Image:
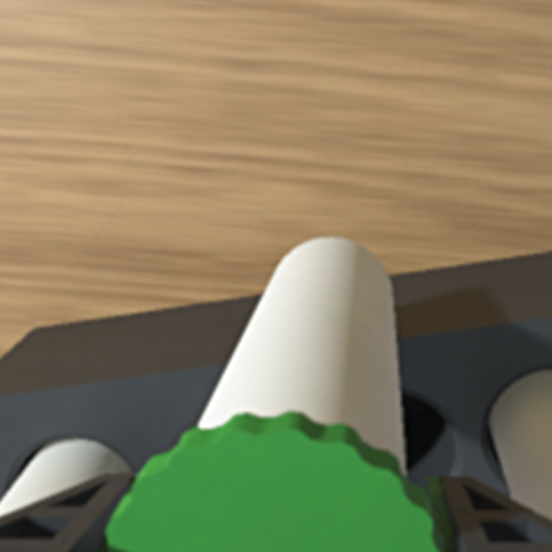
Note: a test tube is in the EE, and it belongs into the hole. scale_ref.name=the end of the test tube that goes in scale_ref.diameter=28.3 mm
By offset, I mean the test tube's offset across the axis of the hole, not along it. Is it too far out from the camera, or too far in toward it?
Too far in toward the camera, 40.1 mm.
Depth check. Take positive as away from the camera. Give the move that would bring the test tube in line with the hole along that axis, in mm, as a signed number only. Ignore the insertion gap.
+40.1
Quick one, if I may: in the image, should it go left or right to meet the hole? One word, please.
right
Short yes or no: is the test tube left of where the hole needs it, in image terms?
Yes
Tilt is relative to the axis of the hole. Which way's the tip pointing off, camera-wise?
Away from the camera.
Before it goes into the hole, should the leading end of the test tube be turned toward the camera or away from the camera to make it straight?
toward
